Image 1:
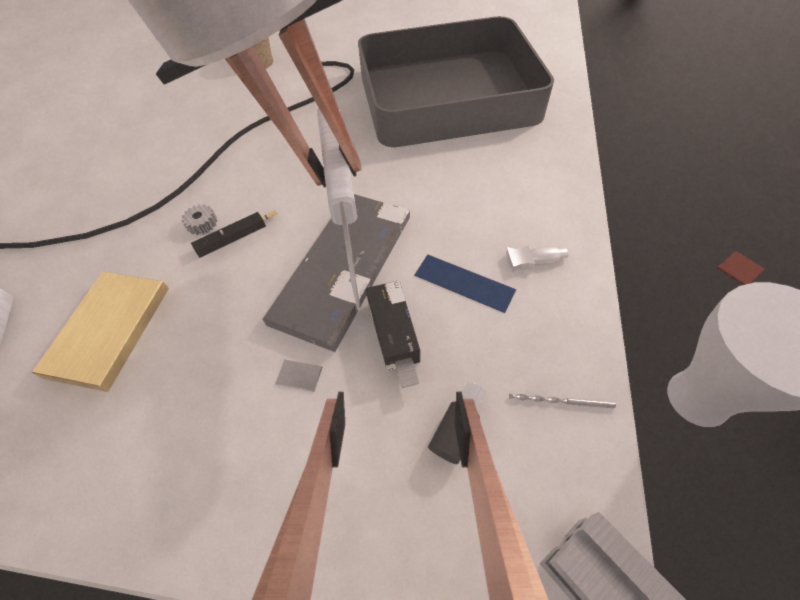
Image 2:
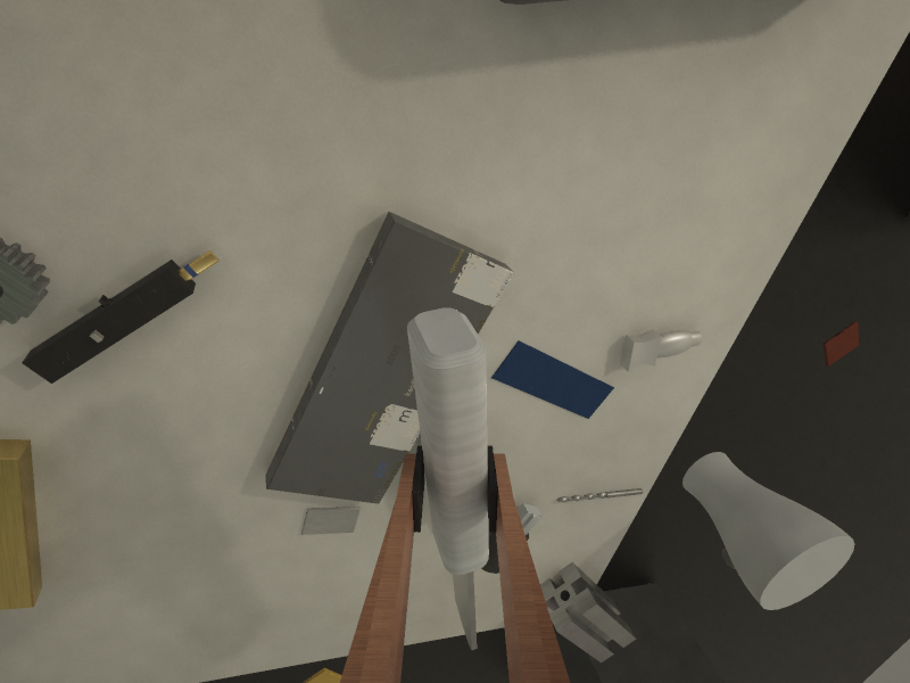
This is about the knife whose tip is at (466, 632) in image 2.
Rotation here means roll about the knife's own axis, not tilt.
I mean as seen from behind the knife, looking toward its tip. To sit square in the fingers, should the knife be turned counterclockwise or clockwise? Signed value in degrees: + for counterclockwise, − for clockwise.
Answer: -18

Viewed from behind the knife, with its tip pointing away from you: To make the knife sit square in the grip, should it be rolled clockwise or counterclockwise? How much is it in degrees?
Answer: 18° clockwise

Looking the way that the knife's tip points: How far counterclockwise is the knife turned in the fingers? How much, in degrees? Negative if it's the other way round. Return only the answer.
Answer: 18

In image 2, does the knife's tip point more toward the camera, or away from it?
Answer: Away
